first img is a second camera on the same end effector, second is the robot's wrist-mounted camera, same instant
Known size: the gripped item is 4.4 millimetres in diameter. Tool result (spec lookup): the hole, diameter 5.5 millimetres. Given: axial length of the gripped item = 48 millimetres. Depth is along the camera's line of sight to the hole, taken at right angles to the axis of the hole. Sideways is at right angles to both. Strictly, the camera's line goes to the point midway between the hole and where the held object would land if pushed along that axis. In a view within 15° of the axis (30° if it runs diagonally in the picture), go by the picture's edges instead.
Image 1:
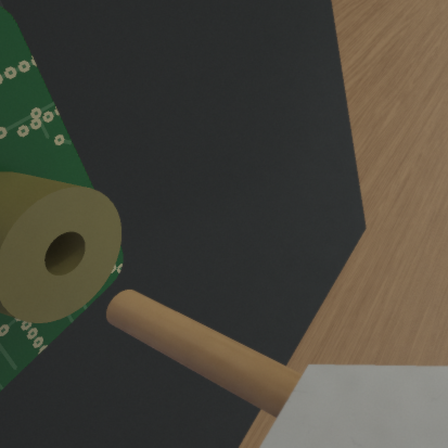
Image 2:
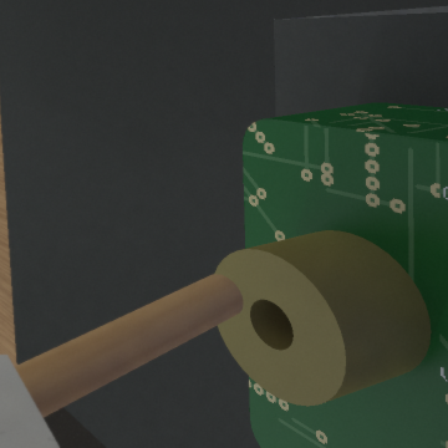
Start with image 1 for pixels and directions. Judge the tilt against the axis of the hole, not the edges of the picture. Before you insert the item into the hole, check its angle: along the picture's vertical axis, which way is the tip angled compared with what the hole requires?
Up

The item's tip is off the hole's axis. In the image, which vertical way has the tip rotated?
Up

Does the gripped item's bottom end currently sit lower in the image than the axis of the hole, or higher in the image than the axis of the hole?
lower

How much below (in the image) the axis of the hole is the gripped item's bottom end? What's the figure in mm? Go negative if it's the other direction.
4.0

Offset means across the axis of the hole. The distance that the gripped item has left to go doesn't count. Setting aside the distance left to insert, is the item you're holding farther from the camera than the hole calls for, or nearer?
Farther

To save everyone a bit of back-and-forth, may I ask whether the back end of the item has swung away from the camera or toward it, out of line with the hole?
Toward

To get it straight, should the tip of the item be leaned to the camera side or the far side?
Lean it 7° to the camera side.
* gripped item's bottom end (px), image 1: [123, 307]
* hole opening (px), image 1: [65, 253]
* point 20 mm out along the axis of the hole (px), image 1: [195, 288]
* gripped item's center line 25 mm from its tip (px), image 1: [275, 388]
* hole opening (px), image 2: [271, 324]
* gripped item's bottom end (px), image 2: [223, 294]
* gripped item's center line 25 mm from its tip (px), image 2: [45, 383]
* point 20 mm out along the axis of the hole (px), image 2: [125, 367]
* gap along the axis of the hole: 8.1 mm
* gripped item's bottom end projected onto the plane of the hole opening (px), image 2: [279, 279]
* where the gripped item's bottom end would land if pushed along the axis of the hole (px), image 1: [75, 292]

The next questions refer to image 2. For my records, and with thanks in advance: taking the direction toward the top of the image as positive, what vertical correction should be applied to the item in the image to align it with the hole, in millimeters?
-4.0 mm
